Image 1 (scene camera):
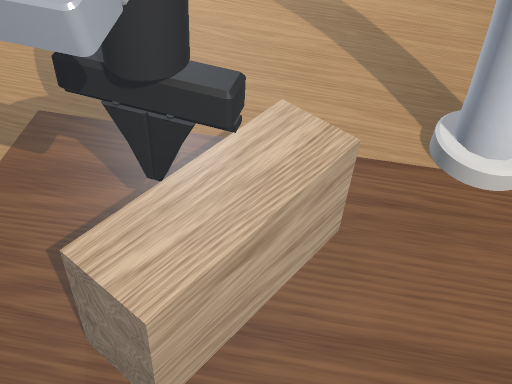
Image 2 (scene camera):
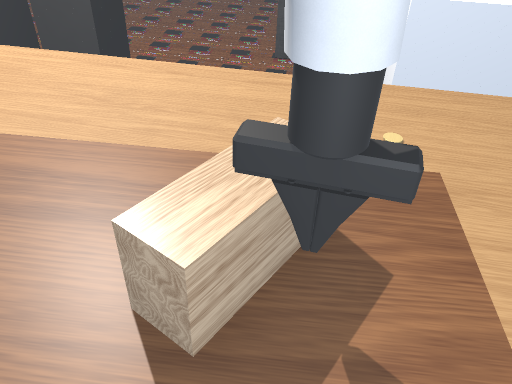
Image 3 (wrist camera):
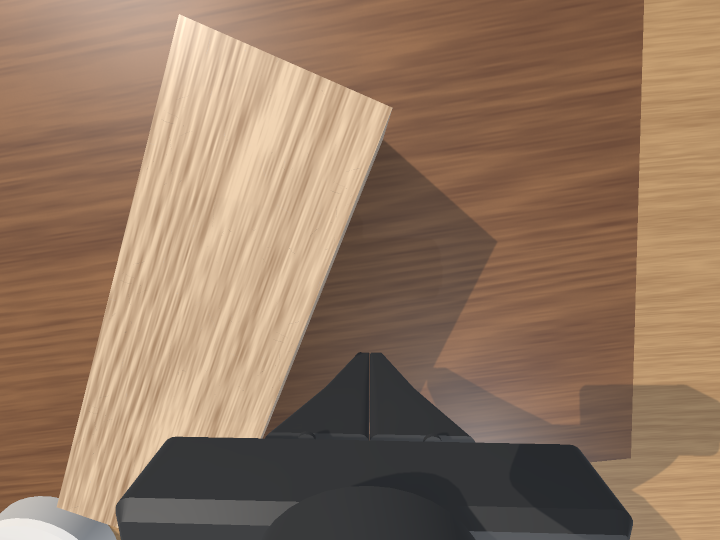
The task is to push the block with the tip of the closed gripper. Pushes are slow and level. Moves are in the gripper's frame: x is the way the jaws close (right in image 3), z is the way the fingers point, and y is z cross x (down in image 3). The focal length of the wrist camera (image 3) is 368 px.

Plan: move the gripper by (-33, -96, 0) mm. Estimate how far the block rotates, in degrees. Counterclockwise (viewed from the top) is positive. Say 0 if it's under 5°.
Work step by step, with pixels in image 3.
The push goes from (369, 365) to (284, 132).
In image 3, it goes mostly up.
The center of mass is at (242, 297). Projected to the push's height, it's at (232, 307).
The push's line passes right of the center of mass.
Pushing up, right of the center of mass, turns it counterclockwise.
Answer: 24

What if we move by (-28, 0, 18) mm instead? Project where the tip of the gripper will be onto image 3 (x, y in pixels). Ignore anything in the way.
(311, 345)

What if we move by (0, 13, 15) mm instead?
(369, 374)

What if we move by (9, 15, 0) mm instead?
(389, 395)
